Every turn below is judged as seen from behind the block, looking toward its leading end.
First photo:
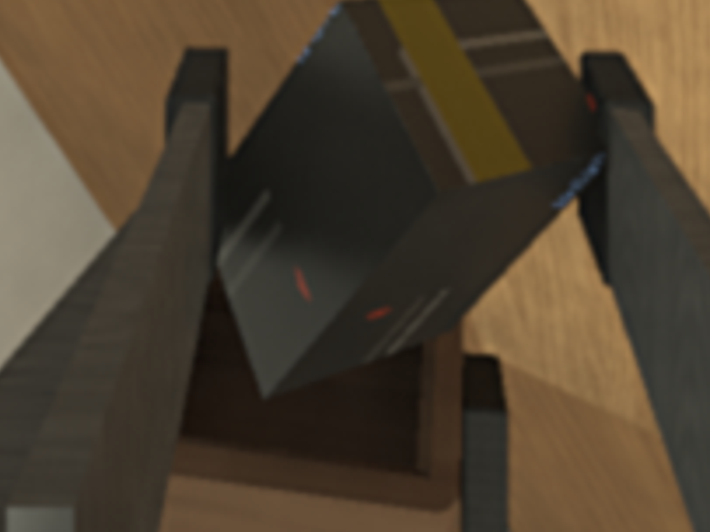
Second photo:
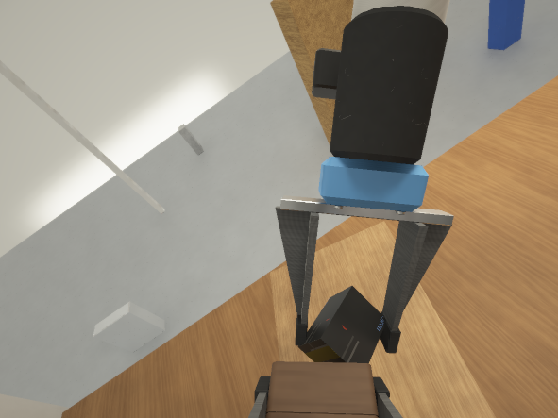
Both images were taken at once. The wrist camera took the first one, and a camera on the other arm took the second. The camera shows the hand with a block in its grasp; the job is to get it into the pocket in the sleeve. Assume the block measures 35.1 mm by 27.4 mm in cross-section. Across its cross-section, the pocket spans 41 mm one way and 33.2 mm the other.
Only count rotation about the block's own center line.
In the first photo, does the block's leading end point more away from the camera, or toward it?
away
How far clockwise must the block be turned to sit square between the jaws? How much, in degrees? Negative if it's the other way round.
30
